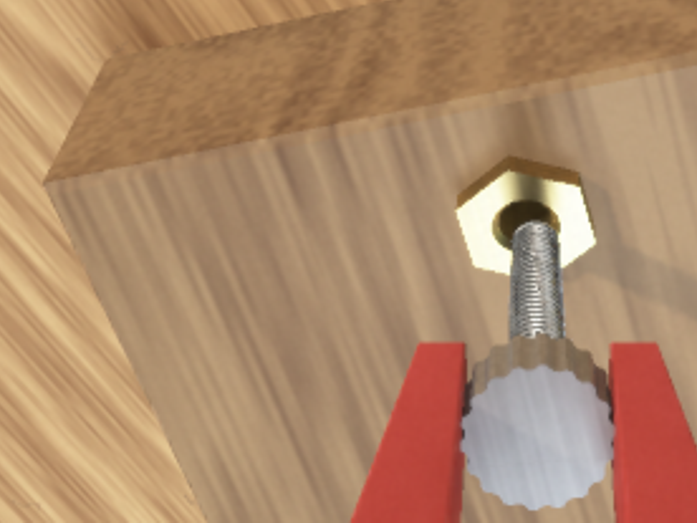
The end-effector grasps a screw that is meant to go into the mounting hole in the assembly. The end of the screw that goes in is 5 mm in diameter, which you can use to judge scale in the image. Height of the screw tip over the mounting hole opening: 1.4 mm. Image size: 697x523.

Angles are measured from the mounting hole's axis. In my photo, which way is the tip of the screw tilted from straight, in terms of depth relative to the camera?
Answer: Away from the camera
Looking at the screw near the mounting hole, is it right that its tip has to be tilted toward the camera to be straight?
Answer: Yes
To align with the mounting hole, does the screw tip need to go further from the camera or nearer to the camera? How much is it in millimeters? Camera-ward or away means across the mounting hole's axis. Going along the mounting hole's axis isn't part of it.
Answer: 1 mm nearer
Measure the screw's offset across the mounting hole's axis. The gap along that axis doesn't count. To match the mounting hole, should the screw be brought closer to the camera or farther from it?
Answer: Closer
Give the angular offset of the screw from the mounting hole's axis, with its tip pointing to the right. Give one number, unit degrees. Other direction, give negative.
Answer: 0
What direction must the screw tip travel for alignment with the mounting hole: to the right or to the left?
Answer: Left
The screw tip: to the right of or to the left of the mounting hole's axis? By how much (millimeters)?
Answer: 1 mm right
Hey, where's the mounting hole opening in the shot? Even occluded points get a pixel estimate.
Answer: (526, 227)
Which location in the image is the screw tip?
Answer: (535, 243)
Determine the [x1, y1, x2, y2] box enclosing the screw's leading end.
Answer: [511, 220, 559, 265]
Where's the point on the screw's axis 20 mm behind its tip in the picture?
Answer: (537, 359)
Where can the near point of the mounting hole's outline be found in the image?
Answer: (526, 205)
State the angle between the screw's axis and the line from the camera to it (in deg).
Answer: 27
